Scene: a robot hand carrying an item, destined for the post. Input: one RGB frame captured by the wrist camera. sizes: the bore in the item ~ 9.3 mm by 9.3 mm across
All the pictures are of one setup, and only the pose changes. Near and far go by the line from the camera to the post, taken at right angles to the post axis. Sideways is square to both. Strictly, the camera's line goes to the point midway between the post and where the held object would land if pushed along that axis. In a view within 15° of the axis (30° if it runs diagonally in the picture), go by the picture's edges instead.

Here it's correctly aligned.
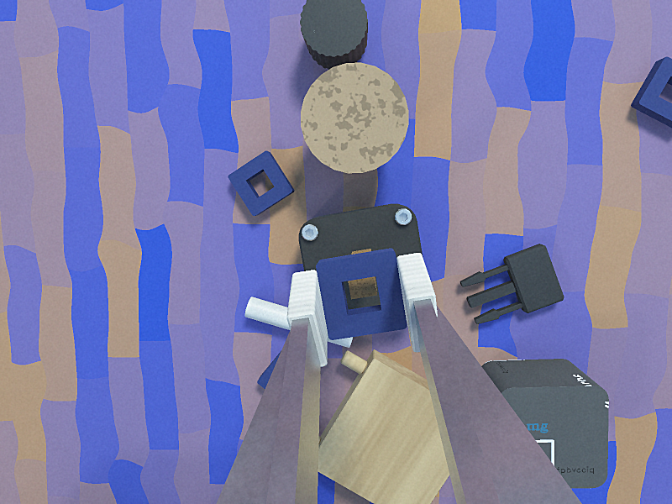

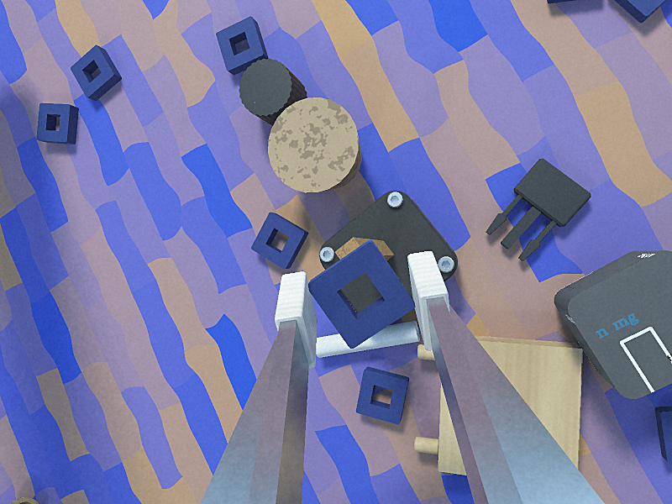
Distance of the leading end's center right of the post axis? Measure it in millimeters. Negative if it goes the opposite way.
8
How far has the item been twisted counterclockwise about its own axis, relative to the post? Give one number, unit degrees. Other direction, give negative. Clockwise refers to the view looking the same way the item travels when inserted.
-4
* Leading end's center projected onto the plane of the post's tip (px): (376, 285)

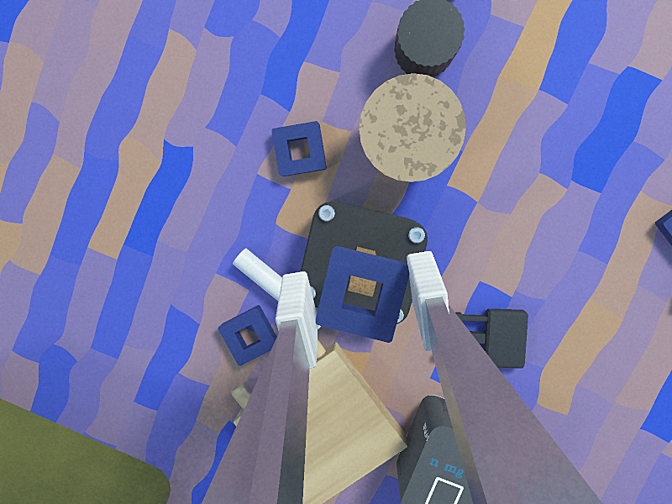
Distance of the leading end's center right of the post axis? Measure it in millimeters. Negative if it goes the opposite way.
0
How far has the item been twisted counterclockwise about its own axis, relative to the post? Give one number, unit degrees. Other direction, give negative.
0
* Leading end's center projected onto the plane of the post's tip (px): (362, 281)

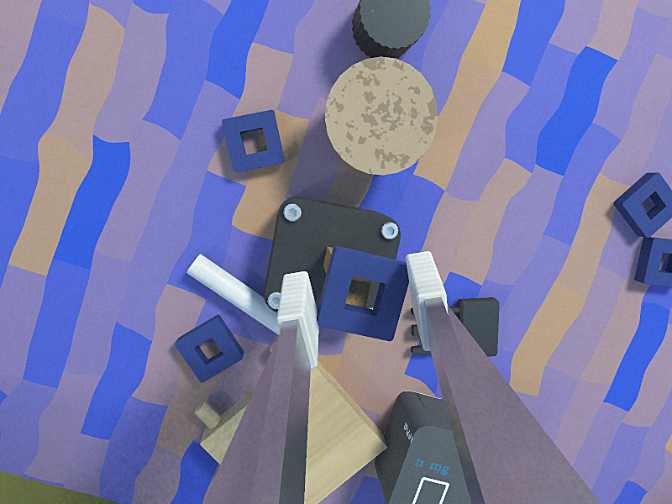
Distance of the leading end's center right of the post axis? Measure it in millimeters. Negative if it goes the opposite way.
2
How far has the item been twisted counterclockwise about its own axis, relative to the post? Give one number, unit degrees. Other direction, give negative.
-3
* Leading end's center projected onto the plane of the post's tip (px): (360, 289)

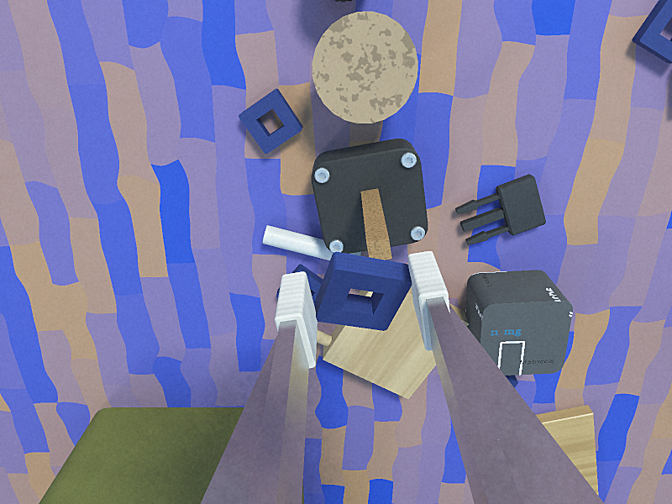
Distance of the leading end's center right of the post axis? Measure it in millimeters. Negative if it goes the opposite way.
-7
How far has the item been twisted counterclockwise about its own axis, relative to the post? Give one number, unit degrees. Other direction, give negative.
-26
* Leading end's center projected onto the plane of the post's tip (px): (356, 233)

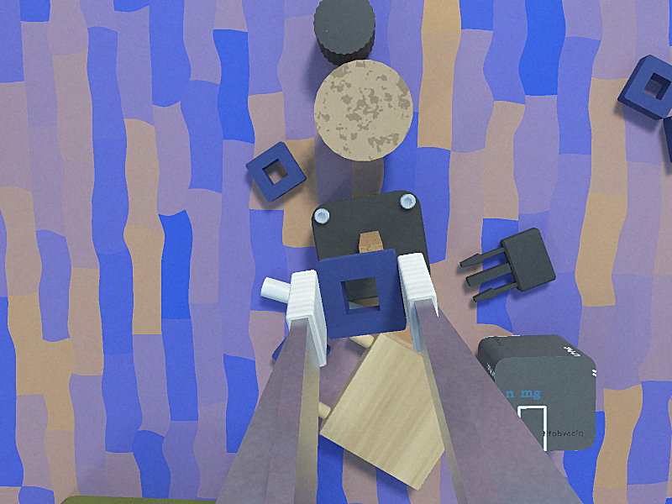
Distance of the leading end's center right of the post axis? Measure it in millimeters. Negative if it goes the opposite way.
-3
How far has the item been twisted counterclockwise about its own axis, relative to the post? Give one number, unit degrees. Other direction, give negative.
0
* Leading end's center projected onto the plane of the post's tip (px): (363, 274)
